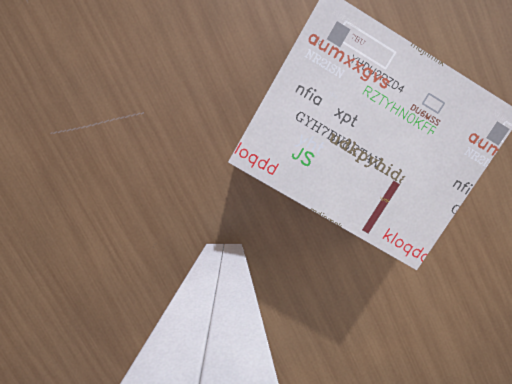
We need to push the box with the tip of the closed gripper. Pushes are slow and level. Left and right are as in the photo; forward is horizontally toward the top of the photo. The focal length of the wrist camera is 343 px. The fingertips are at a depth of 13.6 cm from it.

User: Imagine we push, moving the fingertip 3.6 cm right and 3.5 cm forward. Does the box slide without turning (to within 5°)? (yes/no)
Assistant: yes

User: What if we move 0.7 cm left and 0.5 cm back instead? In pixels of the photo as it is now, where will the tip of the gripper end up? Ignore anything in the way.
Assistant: [205, 260]
